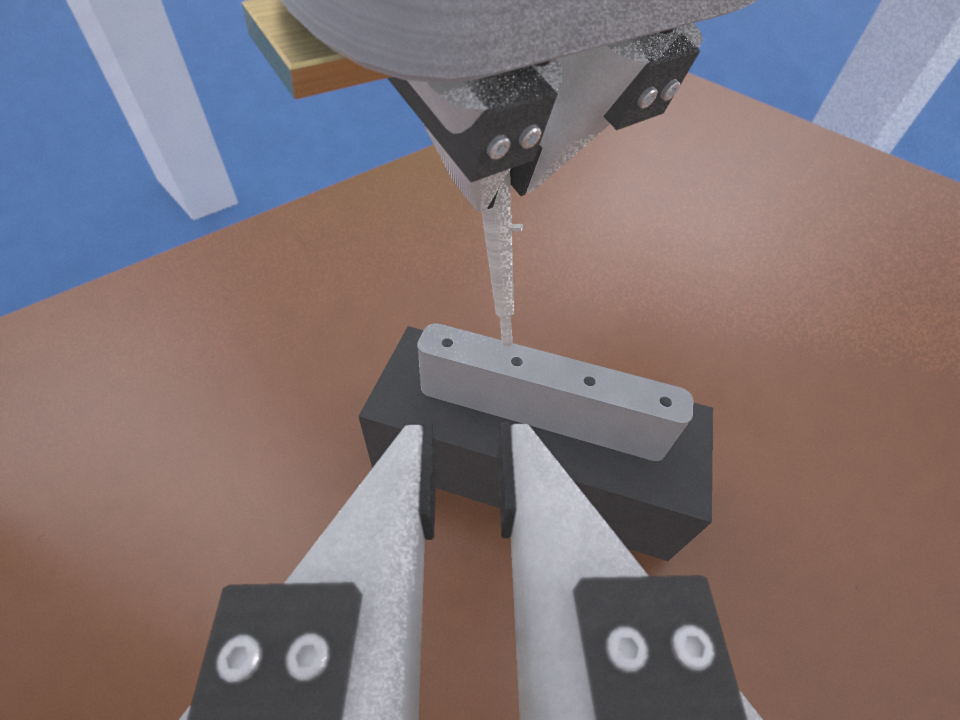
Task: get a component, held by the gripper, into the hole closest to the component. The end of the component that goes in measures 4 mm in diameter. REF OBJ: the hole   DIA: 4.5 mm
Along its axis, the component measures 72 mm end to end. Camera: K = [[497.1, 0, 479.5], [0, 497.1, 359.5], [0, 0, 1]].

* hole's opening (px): (516, 361)
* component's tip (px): (507, 344)
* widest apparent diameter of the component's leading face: 11 px
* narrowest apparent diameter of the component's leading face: 6 px
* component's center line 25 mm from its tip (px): (502, 287)
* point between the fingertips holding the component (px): (492, 185)
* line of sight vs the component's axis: 52 degrees
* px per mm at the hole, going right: 2.6
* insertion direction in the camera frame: [-0.05, 0.62, 0.78]
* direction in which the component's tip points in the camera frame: [0.10, 0.77, 0.63]
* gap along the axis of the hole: 6.3 mm
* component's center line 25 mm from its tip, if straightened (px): (514, 296)
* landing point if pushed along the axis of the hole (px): (506, 354)
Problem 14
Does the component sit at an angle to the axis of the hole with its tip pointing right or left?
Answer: right
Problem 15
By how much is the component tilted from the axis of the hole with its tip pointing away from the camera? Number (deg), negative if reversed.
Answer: -10
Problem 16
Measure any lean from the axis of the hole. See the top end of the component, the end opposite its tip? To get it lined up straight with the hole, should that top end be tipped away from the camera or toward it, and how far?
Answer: Toward the camera, 10 degrees.
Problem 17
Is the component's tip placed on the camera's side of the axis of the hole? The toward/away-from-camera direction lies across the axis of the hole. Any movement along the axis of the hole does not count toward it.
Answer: no
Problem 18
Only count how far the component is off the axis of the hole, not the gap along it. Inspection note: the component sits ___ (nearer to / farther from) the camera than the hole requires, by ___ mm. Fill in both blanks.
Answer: Farther from, 2.5 mm
